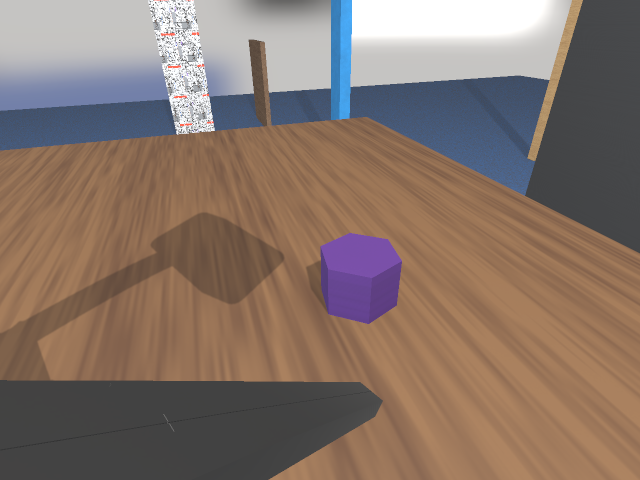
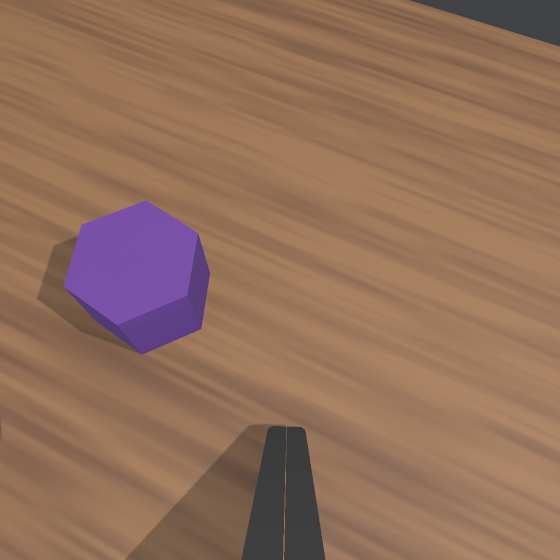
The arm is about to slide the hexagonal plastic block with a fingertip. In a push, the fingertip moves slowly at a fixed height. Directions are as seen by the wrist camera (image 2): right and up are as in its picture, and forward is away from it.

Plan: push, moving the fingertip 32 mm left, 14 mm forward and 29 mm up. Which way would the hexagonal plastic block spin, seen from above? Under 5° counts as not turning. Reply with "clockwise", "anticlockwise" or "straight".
straight
